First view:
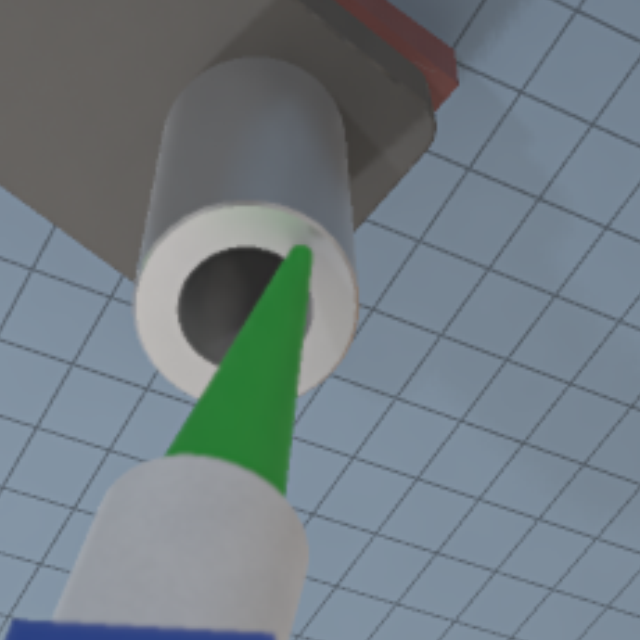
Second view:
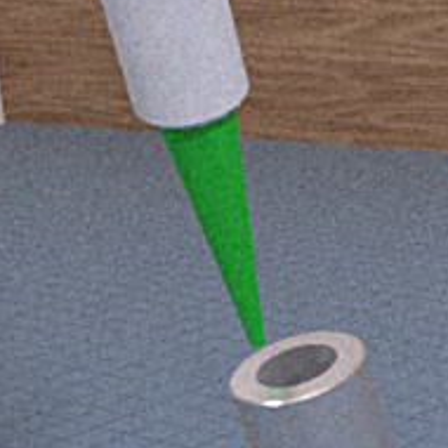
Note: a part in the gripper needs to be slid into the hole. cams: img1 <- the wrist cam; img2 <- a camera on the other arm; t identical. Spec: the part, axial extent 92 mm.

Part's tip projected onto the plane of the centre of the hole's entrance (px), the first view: [300, 245]
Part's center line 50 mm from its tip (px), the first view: [185, 590]
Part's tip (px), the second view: [257, 343]
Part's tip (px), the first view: [301, 255]
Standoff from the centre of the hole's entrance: 2 mm
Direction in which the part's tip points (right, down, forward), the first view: [0.26, -0.63, 0.73]
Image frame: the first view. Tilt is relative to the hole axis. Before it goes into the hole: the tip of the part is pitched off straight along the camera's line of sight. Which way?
Toward the lens
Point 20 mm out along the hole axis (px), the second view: [258, 251]
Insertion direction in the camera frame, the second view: [0.23, 0.81, 0.54]
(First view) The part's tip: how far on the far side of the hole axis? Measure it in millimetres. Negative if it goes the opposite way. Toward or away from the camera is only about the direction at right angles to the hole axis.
-7
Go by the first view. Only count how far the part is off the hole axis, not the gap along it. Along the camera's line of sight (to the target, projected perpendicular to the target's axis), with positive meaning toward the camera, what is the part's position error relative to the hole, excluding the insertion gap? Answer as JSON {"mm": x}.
{"mm": 7}
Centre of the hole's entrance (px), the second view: [296, 365]
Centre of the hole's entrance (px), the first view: [244, 310]
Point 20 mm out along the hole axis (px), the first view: [240, 403]
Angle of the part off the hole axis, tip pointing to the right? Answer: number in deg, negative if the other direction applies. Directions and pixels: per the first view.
10
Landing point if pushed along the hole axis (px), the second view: [262, 356]
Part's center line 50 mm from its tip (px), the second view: [181, 59]
